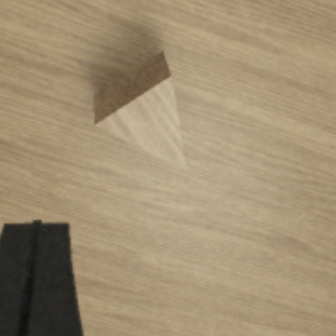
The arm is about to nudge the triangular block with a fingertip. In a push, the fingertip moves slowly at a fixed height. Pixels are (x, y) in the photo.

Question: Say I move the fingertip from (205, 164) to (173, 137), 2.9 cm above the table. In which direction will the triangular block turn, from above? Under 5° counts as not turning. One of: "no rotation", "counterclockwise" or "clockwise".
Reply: clockwise
